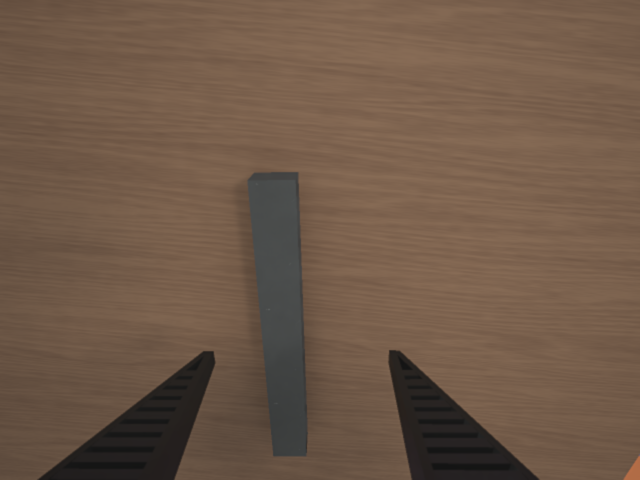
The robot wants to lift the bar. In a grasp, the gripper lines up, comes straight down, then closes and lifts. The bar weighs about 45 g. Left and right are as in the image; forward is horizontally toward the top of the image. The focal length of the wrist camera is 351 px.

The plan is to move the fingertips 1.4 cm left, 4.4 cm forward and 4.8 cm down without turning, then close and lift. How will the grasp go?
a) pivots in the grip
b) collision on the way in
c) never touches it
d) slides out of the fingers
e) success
e

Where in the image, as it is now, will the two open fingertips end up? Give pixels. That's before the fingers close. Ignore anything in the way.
(203, 200) and (346, 198)
